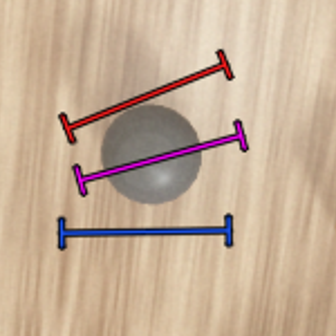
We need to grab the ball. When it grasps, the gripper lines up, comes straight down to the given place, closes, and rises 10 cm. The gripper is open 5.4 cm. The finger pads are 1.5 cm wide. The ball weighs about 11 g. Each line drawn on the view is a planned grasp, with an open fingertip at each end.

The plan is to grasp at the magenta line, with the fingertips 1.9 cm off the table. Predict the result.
It's held firmly, and lifts cleanly.
